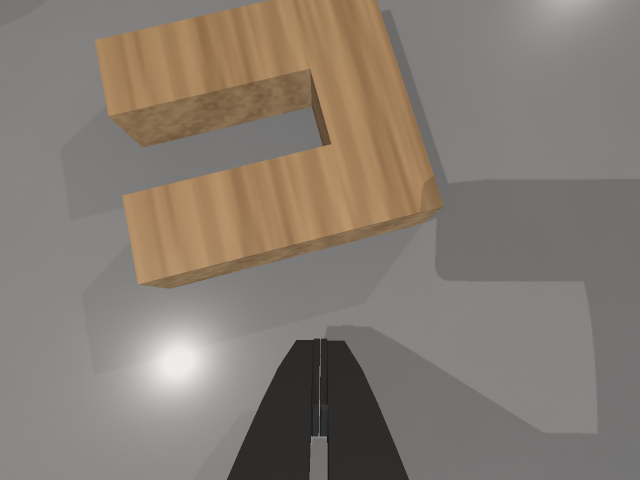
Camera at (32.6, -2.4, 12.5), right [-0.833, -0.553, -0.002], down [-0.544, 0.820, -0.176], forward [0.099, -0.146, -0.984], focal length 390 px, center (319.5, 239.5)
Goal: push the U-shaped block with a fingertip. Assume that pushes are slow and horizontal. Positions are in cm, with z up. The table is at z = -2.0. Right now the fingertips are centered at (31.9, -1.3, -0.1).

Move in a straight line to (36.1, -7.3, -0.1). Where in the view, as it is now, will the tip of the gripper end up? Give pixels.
(311, 133)

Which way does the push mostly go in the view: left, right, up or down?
up

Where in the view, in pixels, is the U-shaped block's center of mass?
(278, 133)

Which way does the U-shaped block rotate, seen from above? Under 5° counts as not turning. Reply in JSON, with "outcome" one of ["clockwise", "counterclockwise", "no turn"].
{"outcome": "counterclockwise"}

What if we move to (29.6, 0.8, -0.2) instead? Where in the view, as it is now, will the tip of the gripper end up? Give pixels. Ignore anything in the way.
(344, 455)

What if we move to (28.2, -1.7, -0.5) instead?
(422, 405)

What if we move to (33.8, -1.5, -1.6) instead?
(275, 312)
